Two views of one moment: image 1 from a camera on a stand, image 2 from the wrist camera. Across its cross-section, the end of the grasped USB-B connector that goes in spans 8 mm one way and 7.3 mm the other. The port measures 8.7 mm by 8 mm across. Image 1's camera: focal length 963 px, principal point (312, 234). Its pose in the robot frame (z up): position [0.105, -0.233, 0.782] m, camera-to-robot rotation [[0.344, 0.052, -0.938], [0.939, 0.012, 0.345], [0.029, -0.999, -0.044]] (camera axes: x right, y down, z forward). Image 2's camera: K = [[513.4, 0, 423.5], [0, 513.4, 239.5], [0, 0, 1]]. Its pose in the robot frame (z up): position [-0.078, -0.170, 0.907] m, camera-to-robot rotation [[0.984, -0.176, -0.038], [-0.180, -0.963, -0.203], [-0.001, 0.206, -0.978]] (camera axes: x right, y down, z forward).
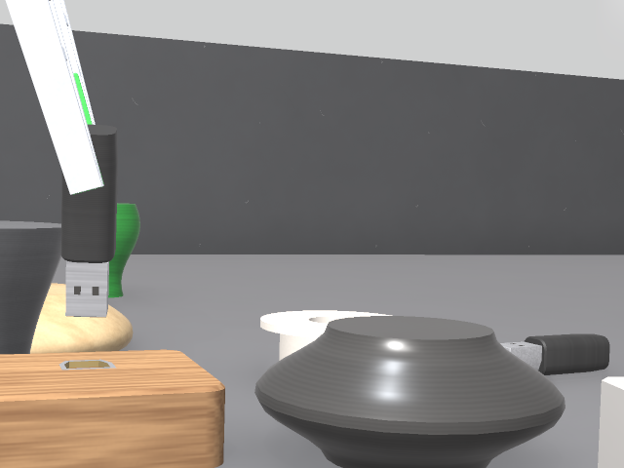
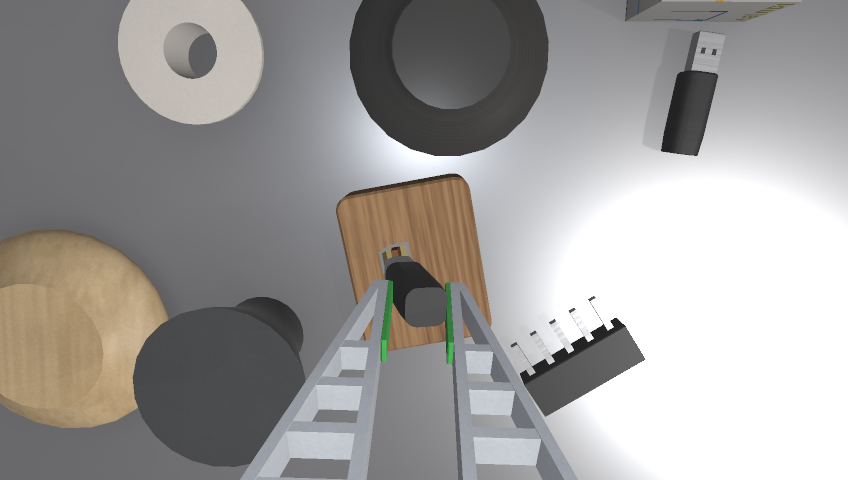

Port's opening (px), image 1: (86, 364)
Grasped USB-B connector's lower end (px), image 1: (87, 310)
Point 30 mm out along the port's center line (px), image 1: (89, 218)
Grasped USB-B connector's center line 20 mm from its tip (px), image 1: (89, 216)
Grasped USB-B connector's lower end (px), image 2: (396, 268)
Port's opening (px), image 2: (395, 260)
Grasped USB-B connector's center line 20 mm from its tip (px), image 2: (410, 286)
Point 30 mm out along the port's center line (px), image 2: (389, 287)
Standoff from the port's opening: 11.2 mm
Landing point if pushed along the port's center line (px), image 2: (398, 259)
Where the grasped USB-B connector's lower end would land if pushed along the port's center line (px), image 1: (86, 365)

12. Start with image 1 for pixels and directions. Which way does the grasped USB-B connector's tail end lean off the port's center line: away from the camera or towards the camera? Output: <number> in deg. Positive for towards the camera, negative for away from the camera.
14

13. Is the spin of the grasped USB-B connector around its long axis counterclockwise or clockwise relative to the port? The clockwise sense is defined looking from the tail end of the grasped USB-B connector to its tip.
Clockwise

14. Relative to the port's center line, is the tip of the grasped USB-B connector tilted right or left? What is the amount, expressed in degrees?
0°

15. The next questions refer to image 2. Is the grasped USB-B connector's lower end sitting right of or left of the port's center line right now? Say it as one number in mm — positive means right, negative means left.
0.8
